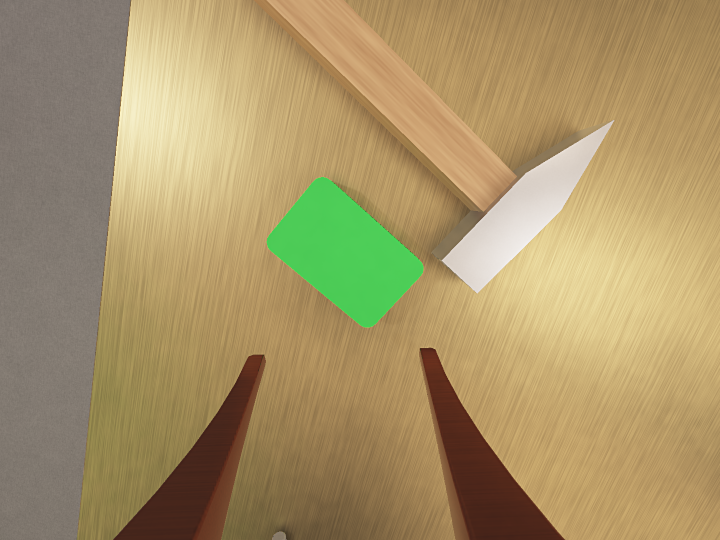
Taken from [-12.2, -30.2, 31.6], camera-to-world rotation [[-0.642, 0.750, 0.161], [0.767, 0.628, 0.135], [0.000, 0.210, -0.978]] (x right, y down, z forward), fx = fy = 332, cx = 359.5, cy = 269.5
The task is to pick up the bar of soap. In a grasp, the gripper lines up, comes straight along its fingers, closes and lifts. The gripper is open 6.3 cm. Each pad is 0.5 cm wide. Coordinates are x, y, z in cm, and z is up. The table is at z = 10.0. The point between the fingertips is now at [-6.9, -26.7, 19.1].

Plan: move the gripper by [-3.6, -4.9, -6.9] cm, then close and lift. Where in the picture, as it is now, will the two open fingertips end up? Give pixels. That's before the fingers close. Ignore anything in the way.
[268, 206] and [377, 202]

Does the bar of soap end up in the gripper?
No.

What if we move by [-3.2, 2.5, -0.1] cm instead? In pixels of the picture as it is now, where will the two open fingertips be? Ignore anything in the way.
[362, 336] and [517, 330]

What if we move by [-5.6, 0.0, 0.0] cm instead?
[352, 254] and [518, 246]

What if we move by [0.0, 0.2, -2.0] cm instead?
[280, 340] and [415, 335]
